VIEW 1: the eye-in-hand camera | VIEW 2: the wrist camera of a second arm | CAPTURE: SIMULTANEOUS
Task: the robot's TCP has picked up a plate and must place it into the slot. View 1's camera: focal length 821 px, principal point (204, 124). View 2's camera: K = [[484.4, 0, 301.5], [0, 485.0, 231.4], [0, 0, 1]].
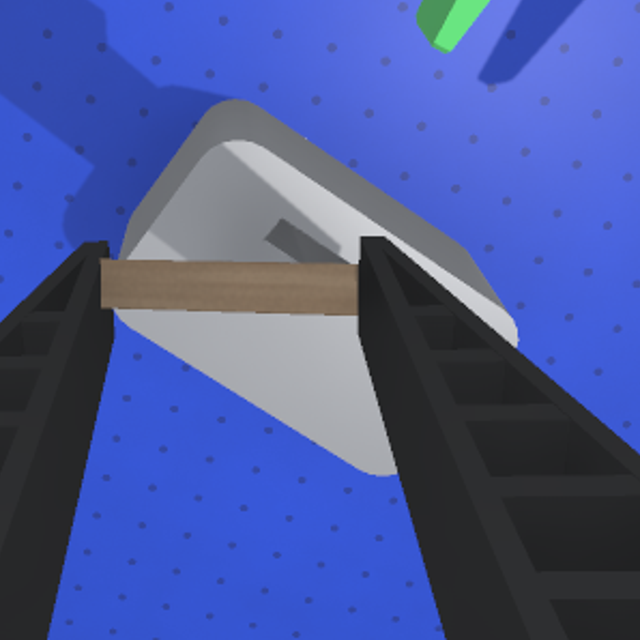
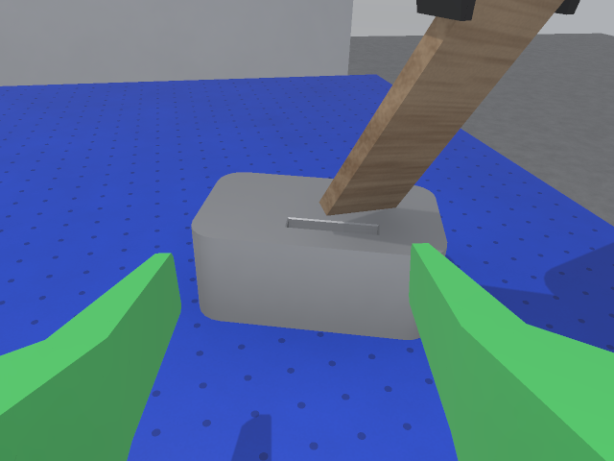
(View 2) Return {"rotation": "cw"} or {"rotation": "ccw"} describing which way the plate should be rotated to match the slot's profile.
{"rotation": "cw"}
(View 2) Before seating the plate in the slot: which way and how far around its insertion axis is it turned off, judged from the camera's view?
counterclockwise 36°
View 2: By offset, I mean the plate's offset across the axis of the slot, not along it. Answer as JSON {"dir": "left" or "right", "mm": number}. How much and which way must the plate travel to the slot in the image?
{"dir": "left", "mm": 9.0}
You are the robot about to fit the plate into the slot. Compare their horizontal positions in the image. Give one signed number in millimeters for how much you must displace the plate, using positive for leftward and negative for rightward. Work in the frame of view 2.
+9.0 mm
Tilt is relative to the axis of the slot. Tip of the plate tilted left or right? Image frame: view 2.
Left
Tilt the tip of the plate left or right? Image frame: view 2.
Right
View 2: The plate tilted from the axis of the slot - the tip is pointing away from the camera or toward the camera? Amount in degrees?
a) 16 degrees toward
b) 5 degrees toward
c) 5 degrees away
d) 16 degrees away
d
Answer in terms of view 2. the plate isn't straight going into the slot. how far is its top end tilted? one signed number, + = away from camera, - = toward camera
-16°
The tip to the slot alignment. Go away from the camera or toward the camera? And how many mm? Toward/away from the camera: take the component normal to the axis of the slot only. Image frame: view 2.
5.1 mm toward
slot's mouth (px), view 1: (329, 267)
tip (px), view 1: (289, 276)
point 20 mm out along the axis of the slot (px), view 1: (341, 308)
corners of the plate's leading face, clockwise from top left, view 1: (219, 261), (361, 263), (361, 291), (218, 288)
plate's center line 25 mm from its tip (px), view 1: (278, 277)
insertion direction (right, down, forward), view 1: [0.02, -0.28, 0.96]
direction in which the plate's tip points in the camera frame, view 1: [0.19, 0.16, 0.97]
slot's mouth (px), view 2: (332, 225)
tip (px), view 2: (358, 205)
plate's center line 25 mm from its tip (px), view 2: (393, 157)
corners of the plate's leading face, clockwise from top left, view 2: (318, 202), (387, 195), (395, 208), (326, 216)
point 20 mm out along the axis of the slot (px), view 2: (336, 176)
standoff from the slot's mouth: 6.8 mm
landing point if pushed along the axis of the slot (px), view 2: (357, 221)
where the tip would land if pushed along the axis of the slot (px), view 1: (286, 263)
